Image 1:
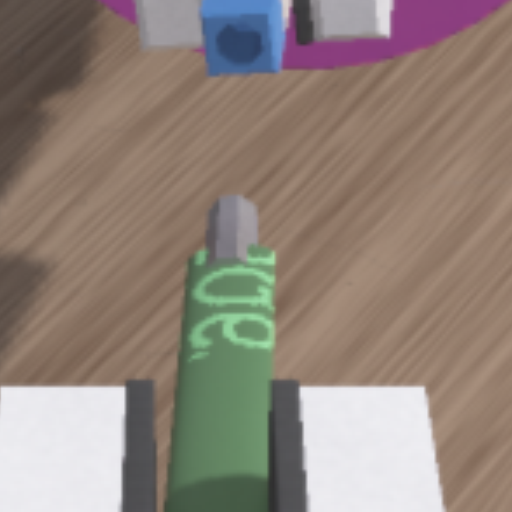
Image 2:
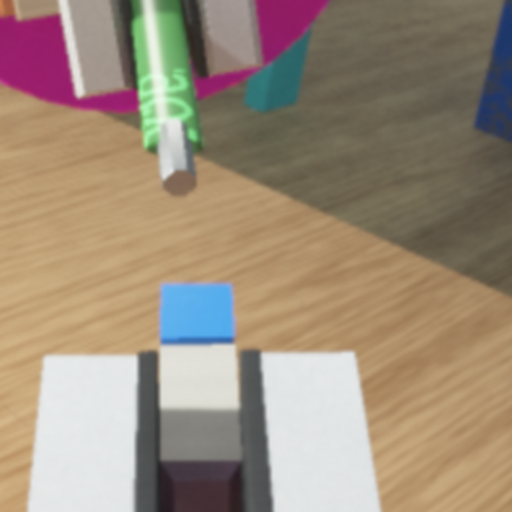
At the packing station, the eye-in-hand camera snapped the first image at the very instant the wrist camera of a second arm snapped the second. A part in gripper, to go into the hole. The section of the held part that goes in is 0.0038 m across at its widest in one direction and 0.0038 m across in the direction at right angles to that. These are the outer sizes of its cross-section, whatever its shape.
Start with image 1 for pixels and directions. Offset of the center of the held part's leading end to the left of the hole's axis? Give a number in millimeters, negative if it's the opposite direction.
-2.3
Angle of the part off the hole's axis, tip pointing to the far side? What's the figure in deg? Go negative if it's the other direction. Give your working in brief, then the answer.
Tip at (232, 215)
30 mm back along its center line: (221, 436)
If it were straight, that would be at (190, 449)
The difference has a component of 18.4 px to the near side
At about 12.43 px/mm, that's 18.4 / 12.43 = 1.5 mm
Its tail end leans asin(1.5 / 30) = 3° that way, so its tip points to the far side
Final answer: 3
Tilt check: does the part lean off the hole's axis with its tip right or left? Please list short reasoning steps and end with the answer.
Tip at (232, 215)
30 mm back along its center line: (221, 436)
If it were straight, that would be at (190, 449)
The difference has a component of 27.6 px right
At about 15.21 px/mm, that's 27.6 / 15.21 = 1.8 mm
Its tail end leans asin(1.8 / 30) = 3° that way, so its tip points left
Final answer: Left
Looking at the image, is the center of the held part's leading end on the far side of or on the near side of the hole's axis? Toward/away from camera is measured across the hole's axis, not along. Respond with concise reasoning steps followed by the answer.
Image 1: tip at (232, 215), hole at (239, 43)
Image 2: tip at (179, 183), hole at (196, 308)
Let g be the gap along the axis, d the offset away from image 1's camera, and s the offset to the right in image 1
s ≈ 2.3 mm
In image 1 it looks 13.5 mm out along the axis: 0.44 g + 0.9 d - 0.01 s = 13.5
In image 2 it looks 13.9 mm out along the axis: 0.64 g - 0.74 d - 0.2 s = 13.9
Solving: g = 25.4 mm, d = 2.6 mm
Final answer: Far side
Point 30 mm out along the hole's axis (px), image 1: (204, 212)
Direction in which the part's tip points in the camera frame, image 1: [0.05, -0.34, 0.94]
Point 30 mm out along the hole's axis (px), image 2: (191, 137)
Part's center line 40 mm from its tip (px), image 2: (156, 6)
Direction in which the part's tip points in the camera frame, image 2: [0.08, 0.51, -0.86]
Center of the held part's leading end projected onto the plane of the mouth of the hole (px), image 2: (181, 333)
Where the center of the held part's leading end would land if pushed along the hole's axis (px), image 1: (258, 73)
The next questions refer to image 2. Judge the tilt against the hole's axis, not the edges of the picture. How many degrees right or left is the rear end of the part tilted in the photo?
4° left.
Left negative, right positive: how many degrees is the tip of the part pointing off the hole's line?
4°
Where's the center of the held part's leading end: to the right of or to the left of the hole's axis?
Left
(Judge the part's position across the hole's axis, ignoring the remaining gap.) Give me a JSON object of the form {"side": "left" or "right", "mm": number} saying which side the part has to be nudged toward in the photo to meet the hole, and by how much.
{"side": "right", "mm": 1.5}
